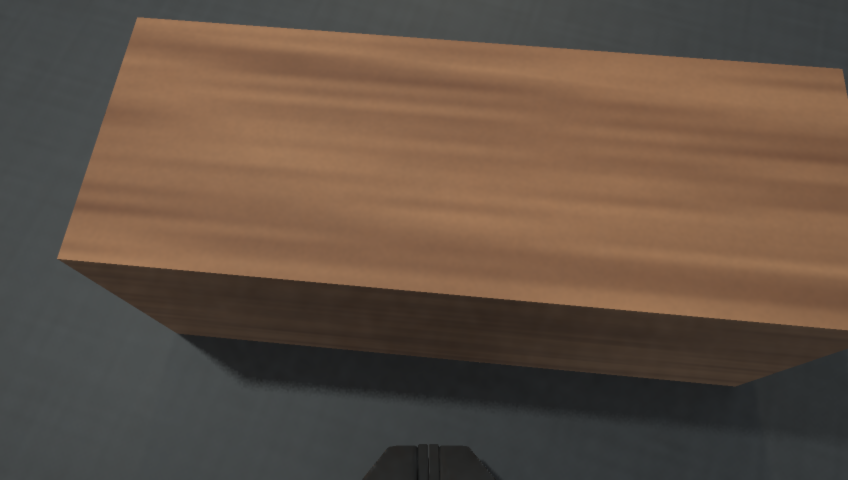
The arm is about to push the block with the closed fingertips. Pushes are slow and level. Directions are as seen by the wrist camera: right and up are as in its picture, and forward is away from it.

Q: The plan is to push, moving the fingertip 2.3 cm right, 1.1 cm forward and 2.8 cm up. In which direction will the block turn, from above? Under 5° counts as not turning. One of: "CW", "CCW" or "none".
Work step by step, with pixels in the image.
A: The push goes from [428, 455] to [552, 282].
In the image, it goes mostly up.
The center of mass is at [464, 219]. Projected to the push's height, it's at [460, 251].
The push's line passes right of the center of mass.
Pushing up, right of the center of mass, turns it counterclockwise.
Answer: CCW
